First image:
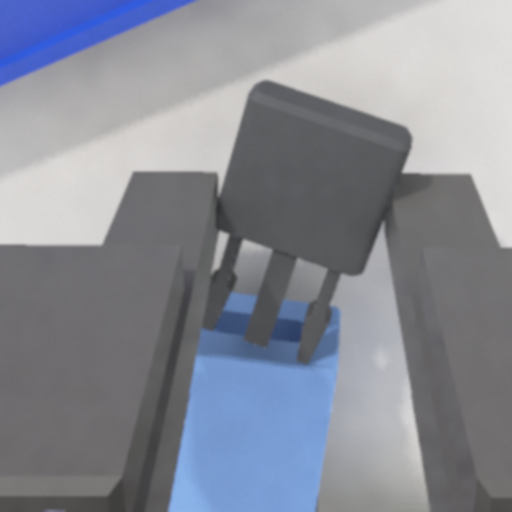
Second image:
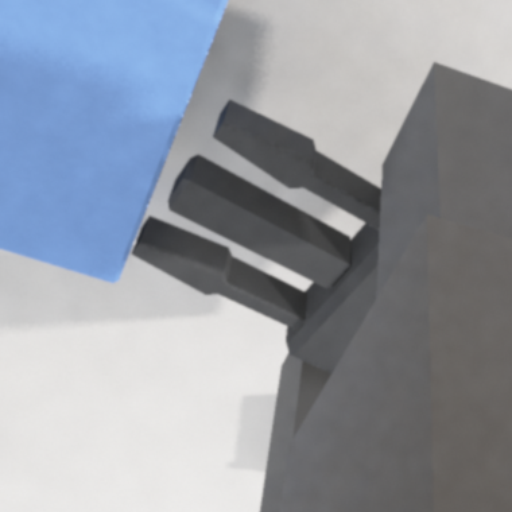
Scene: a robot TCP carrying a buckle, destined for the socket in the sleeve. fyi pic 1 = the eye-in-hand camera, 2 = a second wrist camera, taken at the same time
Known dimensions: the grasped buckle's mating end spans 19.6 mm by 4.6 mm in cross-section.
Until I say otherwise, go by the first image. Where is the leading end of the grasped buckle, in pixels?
(257,337)
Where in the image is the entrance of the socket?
(241,324)
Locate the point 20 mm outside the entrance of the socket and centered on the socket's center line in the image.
(252,219)
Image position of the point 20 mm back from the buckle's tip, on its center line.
(291,235)
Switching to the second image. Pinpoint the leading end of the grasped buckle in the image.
(179,179)
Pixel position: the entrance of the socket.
(182,116)
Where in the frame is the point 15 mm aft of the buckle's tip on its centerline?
(316,250)
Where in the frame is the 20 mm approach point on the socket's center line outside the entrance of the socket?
(373,191)
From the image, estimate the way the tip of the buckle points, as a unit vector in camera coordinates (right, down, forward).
[-0.78, -0.46, -0.42]
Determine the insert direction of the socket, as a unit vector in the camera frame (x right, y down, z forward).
[-0.88, -0.34, -0.33]
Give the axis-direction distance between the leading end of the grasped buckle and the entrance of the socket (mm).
2
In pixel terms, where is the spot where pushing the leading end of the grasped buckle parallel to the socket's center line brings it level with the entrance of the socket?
(160,172)
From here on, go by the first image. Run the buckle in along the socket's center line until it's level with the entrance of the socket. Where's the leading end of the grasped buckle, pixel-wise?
(256,346)
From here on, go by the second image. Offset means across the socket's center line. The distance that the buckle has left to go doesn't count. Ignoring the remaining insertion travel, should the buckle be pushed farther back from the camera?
Yes.
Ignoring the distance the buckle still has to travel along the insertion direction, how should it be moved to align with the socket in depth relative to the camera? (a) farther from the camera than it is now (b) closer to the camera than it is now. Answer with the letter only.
a
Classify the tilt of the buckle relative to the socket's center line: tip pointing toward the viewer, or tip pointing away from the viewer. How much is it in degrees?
5.7° toward
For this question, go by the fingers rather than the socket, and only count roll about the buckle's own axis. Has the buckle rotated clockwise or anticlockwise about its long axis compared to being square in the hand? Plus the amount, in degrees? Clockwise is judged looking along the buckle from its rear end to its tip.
10.1° clockwise
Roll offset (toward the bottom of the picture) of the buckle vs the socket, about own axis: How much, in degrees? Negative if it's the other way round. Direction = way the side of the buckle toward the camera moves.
-5.8
